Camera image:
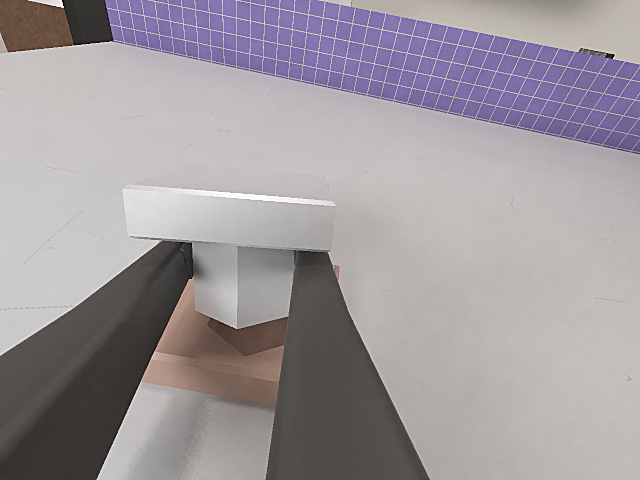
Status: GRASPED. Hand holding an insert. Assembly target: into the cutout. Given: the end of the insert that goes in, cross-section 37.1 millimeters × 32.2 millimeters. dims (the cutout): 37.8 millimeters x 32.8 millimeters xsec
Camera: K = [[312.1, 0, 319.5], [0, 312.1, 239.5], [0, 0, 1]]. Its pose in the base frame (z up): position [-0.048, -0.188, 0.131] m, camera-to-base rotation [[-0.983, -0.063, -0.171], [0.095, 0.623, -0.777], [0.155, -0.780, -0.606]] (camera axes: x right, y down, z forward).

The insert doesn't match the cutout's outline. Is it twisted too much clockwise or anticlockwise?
anticlockwise
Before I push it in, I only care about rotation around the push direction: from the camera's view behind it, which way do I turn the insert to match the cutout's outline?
Clockwise
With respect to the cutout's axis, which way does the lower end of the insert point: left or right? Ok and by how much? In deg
right, 1°
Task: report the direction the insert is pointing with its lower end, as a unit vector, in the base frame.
[-0.03, 0.33, -0.94]
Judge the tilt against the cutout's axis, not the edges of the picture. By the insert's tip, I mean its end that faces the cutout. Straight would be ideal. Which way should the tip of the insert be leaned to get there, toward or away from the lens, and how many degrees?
Away from the lens, 19°
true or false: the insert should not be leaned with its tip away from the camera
false
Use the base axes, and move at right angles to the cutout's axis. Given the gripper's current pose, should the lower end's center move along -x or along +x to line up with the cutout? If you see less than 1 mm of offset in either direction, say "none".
-x
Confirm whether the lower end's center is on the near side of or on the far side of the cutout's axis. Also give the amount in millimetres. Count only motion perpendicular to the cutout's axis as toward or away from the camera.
far side, 1.1 mm
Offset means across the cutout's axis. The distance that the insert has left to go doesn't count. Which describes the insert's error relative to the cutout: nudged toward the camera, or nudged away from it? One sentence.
It's nudged away from the camera.
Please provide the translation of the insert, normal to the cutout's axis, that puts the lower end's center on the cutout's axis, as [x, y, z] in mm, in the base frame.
[-4.2, 0.9, 0.0]
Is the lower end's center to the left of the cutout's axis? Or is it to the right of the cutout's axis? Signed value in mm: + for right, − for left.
-4.2
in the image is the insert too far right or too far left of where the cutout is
too far left
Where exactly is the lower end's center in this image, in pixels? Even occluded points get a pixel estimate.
[248, 299]
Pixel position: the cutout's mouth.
[258, 312]
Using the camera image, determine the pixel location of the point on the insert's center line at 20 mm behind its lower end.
[248, 248]
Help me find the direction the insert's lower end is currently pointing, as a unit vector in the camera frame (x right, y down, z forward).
[-0.09, 0.94, 0.32]
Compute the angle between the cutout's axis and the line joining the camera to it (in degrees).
39°
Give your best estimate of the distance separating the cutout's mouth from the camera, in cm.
12.4 cm
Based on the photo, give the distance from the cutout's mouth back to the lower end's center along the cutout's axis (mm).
6.2 mm
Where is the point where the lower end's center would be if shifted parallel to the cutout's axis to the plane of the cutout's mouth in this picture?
[247, 310]
